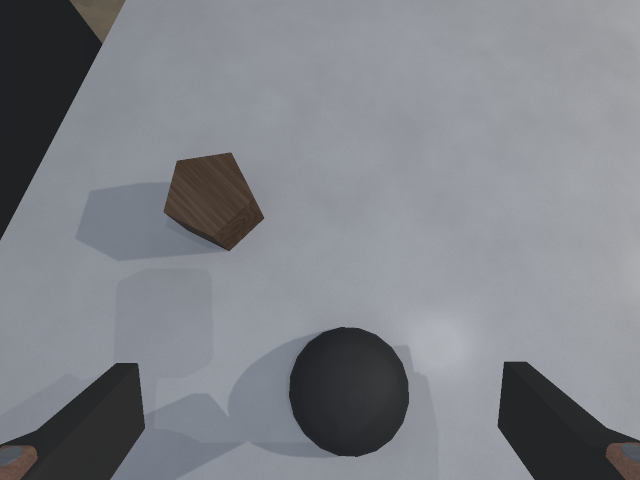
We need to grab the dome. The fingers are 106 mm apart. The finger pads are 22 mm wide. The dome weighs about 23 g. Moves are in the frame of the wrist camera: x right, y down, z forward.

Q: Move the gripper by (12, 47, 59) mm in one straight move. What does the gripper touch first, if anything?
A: The table

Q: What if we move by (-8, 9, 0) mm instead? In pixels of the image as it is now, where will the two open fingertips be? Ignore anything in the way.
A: (114, 428) and (473, 426)

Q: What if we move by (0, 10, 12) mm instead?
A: (159, 410) and (482, 408)

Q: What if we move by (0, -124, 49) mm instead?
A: (197, 59) and (443, 58)

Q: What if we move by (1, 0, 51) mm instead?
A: (202, 346) and (444, 344)

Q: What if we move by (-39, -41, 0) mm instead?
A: (10, 259) and (369, 257)

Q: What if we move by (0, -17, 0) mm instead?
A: (141, 339) and (500, 338)

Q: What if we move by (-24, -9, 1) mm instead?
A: (61, 366) and (418, 365)
